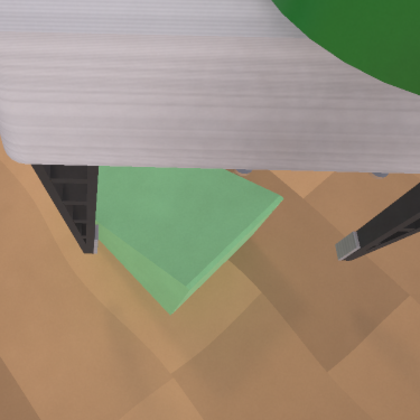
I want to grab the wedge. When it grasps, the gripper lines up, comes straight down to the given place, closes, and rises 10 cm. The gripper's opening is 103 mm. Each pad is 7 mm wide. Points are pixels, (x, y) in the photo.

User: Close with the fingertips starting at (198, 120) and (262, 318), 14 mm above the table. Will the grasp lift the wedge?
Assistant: No
